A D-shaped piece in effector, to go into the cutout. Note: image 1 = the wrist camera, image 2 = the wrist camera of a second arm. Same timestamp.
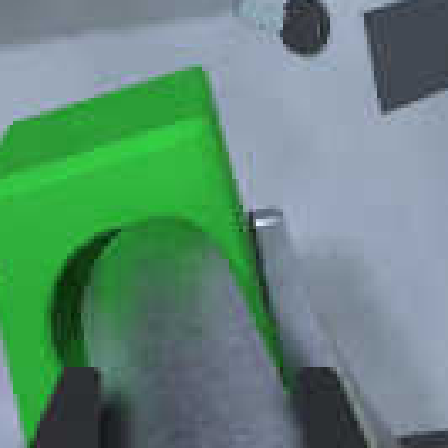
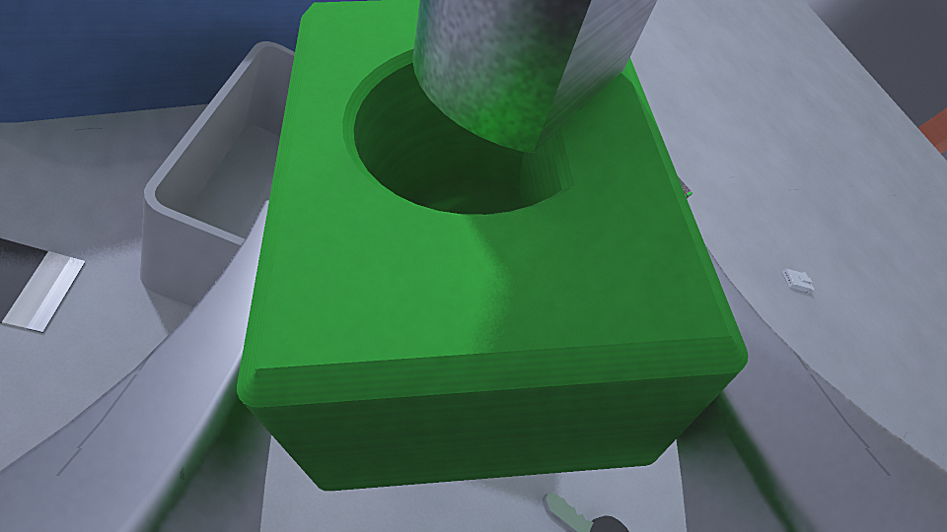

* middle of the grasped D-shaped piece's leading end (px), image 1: (159, 302)
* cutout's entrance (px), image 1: (129, 321)
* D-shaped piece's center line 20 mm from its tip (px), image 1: (180, 379)
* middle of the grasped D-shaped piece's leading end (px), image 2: (527, 74)
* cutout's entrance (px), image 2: (474, 115)
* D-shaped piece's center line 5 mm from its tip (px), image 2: (541, 31)
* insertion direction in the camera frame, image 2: [-0.01, 0.58, 0.82]
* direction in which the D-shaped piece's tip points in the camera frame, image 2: [-0.20, 0.58, 0.79]
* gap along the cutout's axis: 2.8 mm
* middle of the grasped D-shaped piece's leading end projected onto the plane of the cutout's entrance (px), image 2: (525, 96)
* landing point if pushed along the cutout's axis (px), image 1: (159, 291)
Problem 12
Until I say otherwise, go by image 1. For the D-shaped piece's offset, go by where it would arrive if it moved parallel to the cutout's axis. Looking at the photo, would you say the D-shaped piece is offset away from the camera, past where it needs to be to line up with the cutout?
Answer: No
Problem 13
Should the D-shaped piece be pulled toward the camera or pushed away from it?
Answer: pushed
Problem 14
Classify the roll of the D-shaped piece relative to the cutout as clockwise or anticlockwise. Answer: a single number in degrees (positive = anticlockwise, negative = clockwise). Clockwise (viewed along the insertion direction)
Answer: -41
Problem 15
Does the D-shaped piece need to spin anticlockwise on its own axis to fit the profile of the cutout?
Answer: yes
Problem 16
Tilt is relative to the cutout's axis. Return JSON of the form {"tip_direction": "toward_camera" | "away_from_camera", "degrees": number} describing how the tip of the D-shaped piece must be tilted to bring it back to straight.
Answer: {"tip_direction": "toward_camera", "degrees": 4}
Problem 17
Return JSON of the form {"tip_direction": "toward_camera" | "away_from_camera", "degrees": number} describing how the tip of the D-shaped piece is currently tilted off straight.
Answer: {"tip_direction": "away_from_camera", "degrees": 4}
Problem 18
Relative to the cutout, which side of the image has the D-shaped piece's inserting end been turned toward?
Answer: Left
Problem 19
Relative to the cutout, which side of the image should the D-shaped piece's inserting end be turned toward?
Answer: Right
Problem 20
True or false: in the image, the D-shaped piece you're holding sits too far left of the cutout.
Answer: False
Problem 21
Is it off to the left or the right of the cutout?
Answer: right
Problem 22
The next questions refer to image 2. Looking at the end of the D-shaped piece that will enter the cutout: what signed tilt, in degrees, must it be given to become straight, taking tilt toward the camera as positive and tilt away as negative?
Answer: -2°
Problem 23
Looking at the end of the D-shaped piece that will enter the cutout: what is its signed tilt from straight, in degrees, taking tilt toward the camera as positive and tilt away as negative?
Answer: 2°
